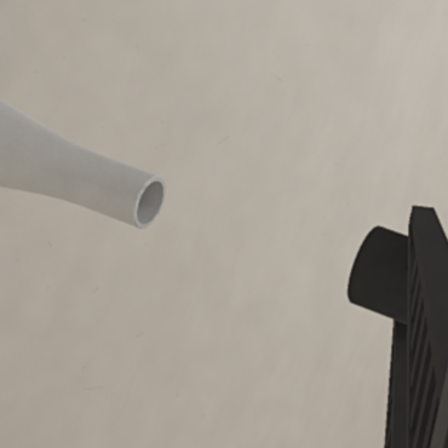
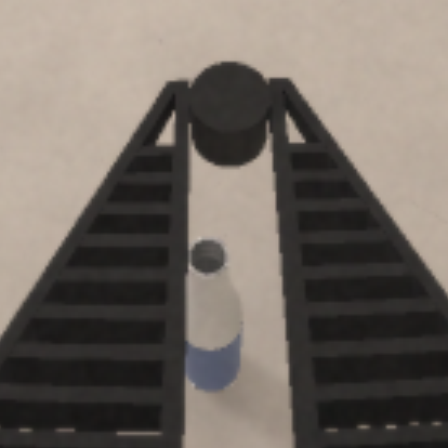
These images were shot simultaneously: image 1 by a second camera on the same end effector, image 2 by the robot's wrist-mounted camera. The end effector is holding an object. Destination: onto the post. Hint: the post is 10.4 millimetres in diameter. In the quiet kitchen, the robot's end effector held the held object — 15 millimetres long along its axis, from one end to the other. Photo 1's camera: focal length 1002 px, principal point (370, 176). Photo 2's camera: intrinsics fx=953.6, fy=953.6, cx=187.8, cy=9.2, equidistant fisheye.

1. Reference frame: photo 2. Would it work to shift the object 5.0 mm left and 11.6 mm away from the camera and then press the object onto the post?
Not yet. That move goes the wrong way. Shift the object 5.0 mm left and 11.6 mm toward the camera. Then slide it straight on.

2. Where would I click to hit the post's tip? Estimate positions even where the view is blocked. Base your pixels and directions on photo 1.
(150, 202)

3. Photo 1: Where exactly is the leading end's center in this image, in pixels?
(364, 263)

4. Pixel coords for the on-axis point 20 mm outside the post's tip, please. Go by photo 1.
(244, 237)

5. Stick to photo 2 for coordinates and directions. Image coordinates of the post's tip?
(207, 256)

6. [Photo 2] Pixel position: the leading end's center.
(229, 134)

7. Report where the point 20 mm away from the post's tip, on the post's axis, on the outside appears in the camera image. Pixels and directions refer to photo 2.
(206, 224)

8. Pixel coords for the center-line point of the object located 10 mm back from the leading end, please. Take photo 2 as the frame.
(229, 110)

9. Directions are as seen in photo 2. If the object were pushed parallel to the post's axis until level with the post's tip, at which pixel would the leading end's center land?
(228, 211)

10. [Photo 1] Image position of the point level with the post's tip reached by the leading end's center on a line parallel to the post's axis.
(184, 197)
